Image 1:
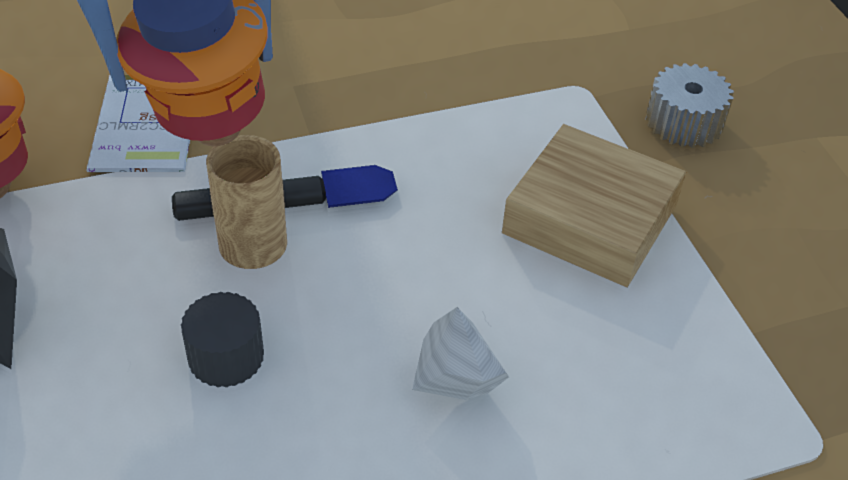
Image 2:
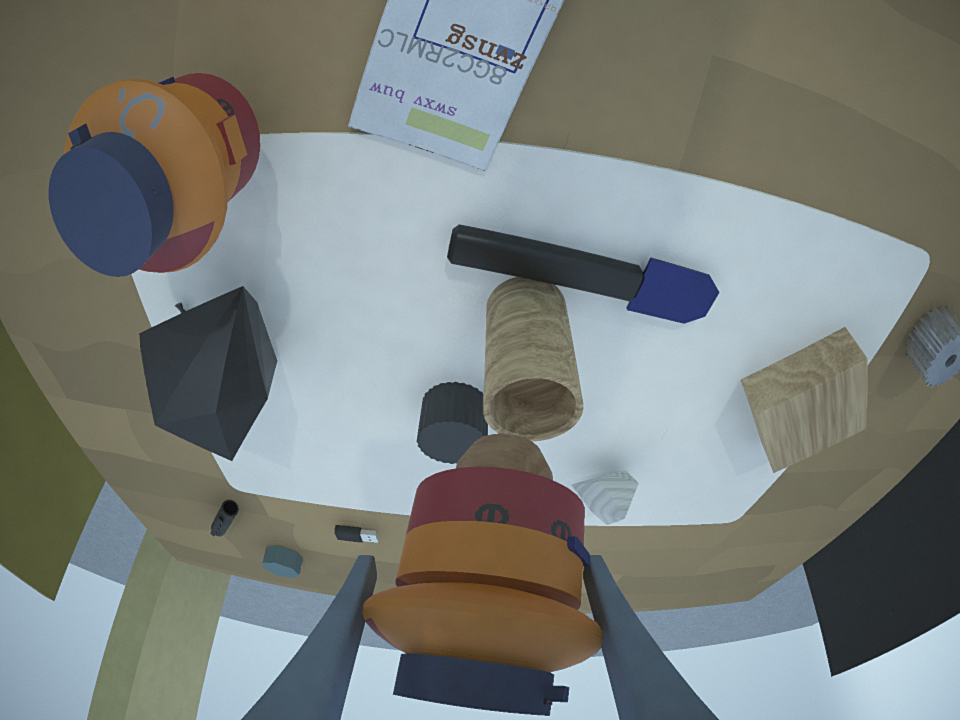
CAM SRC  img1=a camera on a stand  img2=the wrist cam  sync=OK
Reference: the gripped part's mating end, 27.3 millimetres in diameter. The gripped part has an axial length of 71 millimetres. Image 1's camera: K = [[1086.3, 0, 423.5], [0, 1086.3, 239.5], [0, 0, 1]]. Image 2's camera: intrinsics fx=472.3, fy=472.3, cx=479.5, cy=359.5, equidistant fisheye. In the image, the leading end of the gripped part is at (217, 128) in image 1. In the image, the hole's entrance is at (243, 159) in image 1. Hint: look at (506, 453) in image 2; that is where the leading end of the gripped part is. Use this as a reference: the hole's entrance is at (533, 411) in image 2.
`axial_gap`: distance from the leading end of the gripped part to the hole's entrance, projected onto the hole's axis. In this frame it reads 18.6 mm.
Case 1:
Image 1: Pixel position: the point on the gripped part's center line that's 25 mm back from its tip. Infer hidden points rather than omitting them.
(205, 86)

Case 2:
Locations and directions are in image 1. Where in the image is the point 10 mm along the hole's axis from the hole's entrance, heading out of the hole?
(241, 142)

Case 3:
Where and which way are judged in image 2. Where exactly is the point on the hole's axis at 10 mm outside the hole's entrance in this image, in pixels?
(535, 435)

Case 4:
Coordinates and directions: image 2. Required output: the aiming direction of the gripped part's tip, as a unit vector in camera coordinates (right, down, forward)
[0.14, -0.73, 0.67]

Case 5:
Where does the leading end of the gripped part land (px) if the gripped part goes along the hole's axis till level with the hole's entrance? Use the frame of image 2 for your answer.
(506, 405)

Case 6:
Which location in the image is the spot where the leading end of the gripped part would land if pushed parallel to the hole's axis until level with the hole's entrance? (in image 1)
(221, 160)

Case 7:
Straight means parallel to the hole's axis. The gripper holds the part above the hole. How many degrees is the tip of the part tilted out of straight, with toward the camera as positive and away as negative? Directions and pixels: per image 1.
-6°

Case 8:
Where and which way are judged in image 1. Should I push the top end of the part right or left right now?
Right

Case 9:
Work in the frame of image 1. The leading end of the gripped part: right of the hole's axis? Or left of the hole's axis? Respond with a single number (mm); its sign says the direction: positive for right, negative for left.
-9.2

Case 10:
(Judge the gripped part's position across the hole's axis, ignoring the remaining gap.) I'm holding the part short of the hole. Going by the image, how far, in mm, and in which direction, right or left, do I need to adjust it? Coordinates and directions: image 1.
9.2 mm, right
